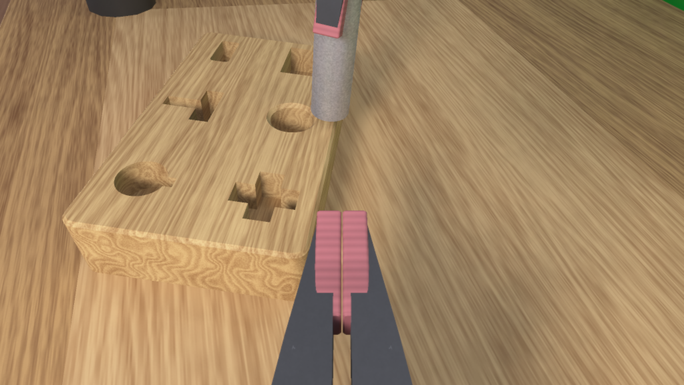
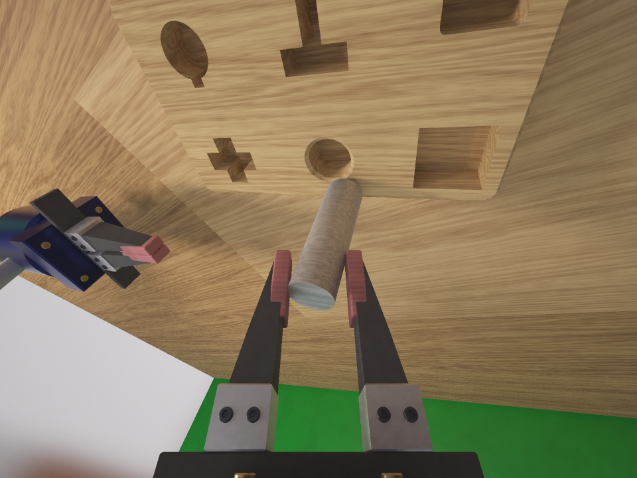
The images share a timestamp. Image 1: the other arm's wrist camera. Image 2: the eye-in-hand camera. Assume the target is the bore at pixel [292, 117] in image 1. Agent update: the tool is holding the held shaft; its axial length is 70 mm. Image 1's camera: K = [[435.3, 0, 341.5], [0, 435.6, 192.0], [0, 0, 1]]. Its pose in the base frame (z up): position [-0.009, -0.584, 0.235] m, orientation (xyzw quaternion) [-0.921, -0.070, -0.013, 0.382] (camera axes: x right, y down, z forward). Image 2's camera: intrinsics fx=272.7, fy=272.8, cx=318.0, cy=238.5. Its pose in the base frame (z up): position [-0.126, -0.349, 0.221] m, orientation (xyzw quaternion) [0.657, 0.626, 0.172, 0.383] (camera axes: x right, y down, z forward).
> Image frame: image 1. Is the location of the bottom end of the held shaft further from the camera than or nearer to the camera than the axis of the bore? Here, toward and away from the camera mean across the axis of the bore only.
Further
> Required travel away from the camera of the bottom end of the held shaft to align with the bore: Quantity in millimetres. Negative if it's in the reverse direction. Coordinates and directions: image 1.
-4.4
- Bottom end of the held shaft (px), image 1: [329, 110]
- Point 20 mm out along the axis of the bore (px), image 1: [291, 85]
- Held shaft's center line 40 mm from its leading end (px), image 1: [335, 42]
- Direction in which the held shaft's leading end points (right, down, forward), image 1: [-0.09, 0.69, 0.72]
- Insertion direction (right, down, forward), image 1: [-0.08, 0.70, 0.71]
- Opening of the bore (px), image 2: [328, 161]
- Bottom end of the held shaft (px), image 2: [344, 194]
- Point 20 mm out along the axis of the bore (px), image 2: [319, 182]
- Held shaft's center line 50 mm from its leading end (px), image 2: [322, 260]
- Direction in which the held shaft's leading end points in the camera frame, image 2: [0.27, -0.73, 0.64]
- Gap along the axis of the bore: 2.7 mm
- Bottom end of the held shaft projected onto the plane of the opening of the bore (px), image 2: [345, 191]
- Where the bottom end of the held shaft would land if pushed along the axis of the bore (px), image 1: [329, 114]
